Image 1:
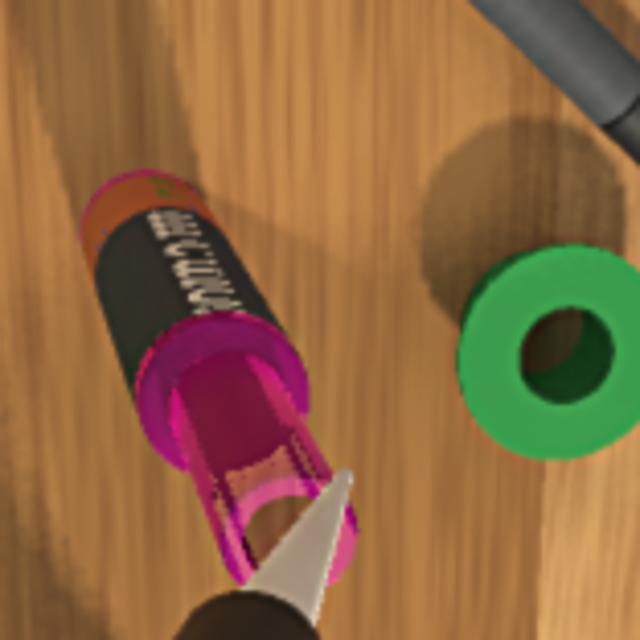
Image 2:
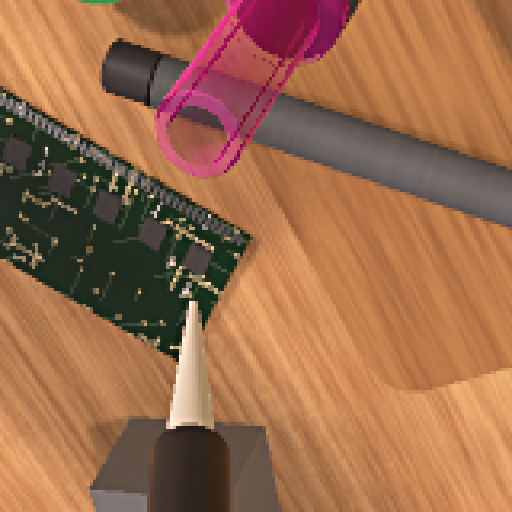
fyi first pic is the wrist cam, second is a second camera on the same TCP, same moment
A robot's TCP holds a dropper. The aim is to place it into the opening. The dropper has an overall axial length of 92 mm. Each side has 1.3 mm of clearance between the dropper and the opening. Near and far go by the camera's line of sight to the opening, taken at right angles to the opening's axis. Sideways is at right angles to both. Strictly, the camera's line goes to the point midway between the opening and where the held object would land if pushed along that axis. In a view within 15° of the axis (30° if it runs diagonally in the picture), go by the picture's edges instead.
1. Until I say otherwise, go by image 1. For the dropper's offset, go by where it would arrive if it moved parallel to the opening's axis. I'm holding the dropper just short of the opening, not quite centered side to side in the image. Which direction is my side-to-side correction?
Leftward.
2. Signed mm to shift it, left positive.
7 mm
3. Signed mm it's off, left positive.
-7 mm
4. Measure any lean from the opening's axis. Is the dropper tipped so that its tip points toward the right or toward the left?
Its tip points toward the right.
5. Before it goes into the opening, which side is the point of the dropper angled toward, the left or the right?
It's angled toward the right.
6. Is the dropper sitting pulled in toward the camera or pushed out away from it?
Pulled in toward the camera, 14 mm.
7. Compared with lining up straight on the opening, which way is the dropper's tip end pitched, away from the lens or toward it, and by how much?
Away from the lens, 11.9°
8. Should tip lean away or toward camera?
toward
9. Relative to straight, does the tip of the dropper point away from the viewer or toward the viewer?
away
